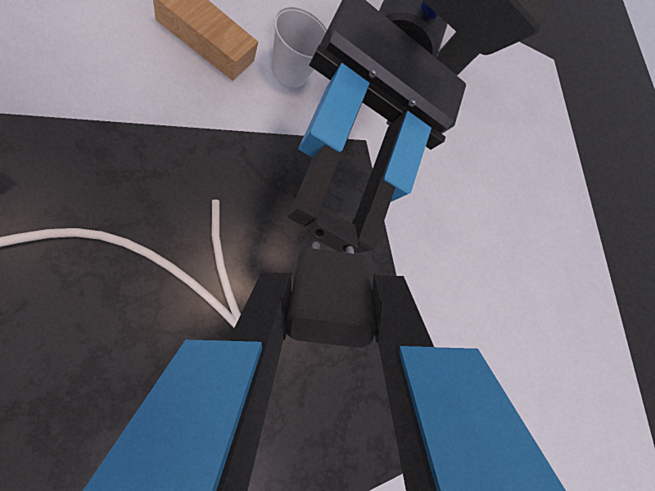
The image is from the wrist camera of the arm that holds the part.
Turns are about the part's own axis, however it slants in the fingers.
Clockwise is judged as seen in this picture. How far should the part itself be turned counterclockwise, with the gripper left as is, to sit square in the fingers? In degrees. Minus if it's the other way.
7
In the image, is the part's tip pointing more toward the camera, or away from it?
away
